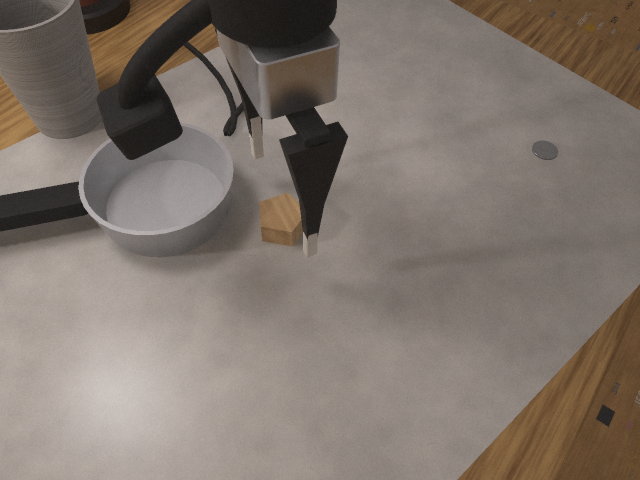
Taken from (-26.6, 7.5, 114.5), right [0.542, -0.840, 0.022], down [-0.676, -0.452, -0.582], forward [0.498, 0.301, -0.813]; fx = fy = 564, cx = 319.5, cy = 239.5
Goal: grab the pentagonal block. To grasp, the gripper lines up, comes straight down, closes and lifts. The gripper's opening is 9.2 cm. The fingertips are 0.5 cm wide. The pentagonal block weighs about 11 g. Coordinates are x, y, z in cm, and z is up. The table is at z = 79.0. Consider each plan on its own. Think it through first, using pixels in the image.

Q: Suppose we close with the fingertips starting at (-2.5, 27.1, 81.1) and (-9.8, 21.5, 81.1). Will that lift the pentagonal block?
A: Open fingertips: (269, 168) and (271, 264)
Their height above the table: 2.1 cm
Way in: clear.
Between the pads: nothing. They close 0.2 cm short of it.
Answer: No.

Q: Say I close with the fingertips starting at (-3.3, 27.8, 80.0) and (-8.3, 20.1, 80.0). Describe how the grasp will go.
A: Open fingertips: (255, 179) and (301, 266)
Their height above the table: 1.0 cm
Way in: clear.
The fingers overlap it by 0.8 cm from their tips.
Width at the pads: 3.5 cm
Once gripped, the pads press on it about 20° from head-on.
Weight: about 11 g
Center of mass: (281, 219), 0.4 cm horizontally from the middle of where it's gripped
The pads can hold that.
Answer: It's held firmly, and lifts cleanly.

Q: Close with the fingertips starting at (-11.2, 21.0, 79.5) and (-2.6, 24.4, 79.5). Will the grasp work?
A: Open fingertips: (267, 293) and (296, 197)
Their height above the table: 0.5 cm
Way in: clear.
The fingers overlap it by 1.4 cm from their tips.
Width at the pads: 3.1 cm
Once gripped, the pads press on it about 20° from head-on.
Weight: about 11 g
Center of mass: (281, 219), 0.5 cm horizontally from the middle of where it's gripped
The pads can hold that.
Answer: Yes.

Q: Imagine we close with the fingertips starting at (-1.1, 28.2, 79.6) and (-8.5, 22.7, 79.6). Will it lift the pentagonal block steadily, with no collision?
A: Open fingertips: (268, 164) and (270, 255)
Their height above the table: 0.6 cm
Way in: clear.
The fingers overlap it by 1.2 cm from their tips.
Width at the pads: 2.7 cm
Once gripped, the pads press on it about 20° from head-on.
Weight: about 11 g
Center of mass: (281, 219), 1.0 cm horizontally from the middle of where it's gripped
The pads can hold that.
Answer: Yes.
